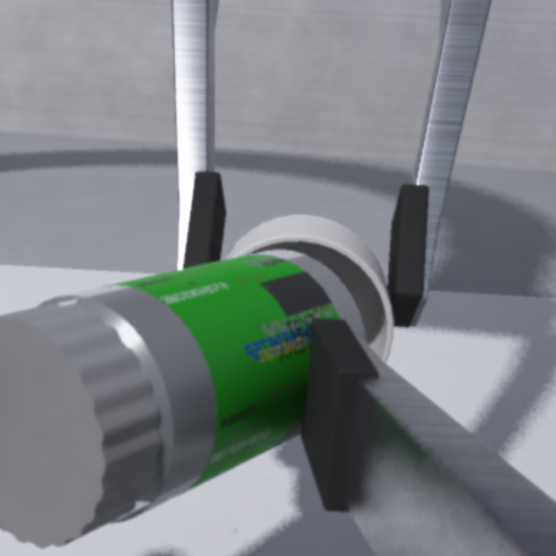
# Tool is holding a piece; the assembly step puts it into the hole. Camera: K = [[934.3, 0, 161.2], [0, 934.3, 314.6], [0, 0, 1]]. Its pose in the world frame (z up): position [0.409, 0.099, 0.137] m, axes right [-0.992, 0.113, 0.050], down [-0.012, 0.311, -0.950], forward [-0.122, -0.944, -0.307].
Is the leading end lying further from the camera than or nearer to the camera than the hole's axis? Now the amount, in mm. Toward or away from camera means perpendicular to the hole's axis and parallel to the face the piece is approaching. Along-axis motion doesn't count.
nearer, 2 mm

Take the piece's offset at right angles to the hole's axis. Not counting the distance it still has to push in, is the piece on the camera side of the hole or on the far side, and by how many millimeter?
On the camera side, 2 mm.

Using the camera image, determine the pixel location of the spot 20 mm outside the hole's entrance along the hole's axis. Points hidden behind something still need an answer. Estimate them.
(291, 355)

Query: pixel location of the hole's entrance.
(295, 329)

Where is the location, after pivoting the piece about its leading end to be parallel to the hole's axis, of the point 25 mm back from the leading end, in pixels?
(283, 375)

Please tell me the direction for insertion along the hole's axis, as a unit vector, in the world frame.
[-0.29, -0.96, -0.04]

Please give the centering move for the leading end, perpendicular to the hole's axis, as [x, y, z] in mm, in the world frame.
[-0.7, 0.3, -2.3]

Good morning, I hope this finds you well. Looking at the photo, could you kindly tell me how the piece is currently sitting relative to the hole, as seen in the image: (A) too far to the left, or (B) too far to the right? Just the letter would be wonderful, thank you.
A

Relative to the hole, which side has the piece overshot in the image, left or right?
Left

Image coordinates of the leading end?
(289, 337)

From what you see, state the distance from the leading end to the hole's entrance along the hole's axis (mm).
15 mm

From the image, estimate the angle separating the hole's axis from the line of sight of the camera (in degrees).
16°

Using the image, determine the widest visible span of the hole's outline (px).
181 px

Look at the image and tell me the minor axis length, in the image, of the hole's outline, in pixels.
171 px

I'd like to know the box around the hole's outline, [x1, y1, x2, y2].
[206, 241, 387, 413]

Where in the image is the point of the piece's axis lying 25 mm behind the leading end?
(220, 362)

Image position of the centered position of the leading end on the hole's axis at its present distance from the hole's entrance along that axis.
(292, 348)

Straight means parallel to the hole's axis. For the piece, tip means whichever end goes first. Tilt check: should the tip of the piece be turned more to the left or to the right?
left

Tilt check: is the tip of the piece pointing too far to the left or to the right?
right
